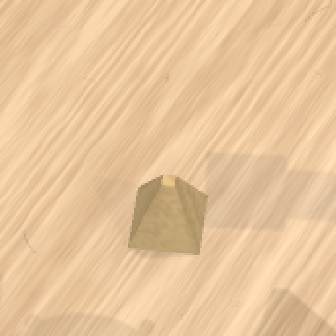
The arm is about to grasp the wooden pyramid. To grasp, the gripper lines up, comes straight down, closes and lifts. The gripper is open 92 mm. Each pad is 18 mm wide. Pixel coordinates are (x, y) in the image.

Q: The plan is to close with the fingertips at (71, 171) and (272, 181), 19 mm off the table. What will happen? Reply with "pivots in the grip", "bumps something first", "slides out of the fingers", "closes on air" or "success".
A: success
